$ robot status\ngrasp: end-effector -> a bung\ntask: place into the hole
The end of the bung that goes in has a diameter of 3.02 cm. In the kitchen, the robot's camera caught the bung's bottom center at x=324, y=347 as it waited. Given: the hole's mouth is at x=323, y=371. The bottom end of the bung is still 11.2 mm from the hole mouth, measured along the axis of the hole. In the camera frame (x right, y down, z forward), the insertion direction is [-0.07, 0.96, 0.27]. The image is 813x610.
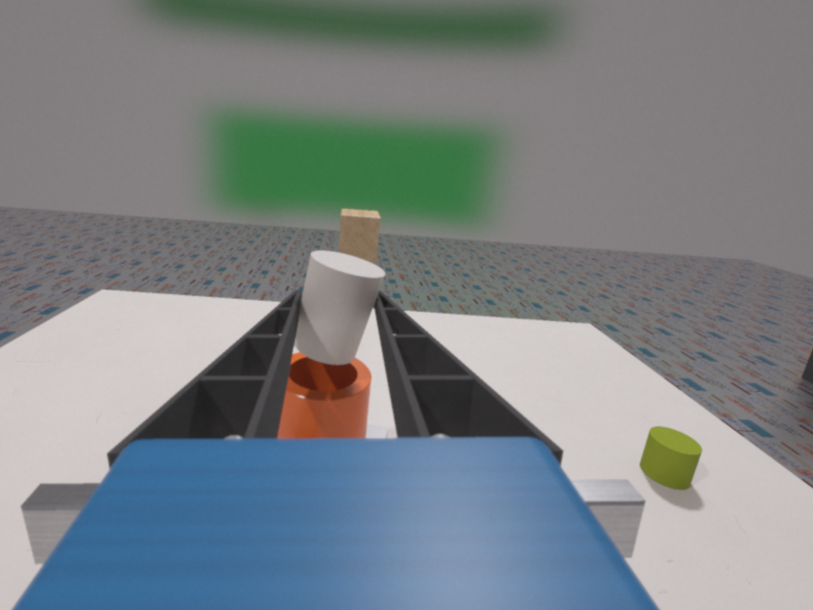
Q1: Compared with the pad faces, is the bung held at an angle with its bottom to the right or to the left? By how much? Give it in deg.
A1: Left, 15 deg
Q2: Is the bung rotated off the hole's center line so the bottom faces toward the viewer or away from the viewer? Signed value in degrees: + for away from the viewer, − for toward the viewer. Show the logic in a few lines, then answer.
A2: If it were straight, the bung would be seen about 63° from end-on
It's seen about 65° from end-on
Its upper end leans 65 - 63 = 2° away from the viewer, so its bottom points toward the viewer
=> -2
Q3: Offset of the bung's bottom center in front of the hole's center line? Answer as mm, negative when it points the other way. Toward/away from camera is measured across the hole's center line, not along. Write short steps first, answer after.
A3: Bottom at x=324, y=347, hole at x=323, y=371
Gap along the axis ≈ 11.2 mm
Pushed straight in, it lands at x=323, y=370
Its miss has a component of 1.2 px away from the viewer
Scale that way ≈ 1.14 px/mm
Offset = 1.2 / 1.14 = 1.1 mm
=> -1.1
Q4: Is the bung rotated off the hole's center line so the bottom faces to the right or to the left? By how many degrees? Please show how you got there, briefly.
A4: Bottom at x=324, y=347
30 mm back along its center line: x=342, y=284
If it were straight, that would be at x=328, y=282
The difference has a component of 13.8 px to the right
At about 2.37 px/mm, that's 13.8 / 2.37 = 5.8 mm
Its upper end leans asin(5.8 / 30) = 11° that way, so its bottom points to the left
=> Left, 11 deg
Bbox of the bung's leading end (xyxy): [293, 332, 355, 364]
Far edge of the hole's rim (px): x=324, y=355
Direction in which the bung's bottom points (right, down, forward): [-0.26, 0.94, 0.23]
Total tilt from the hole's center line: 11 deg
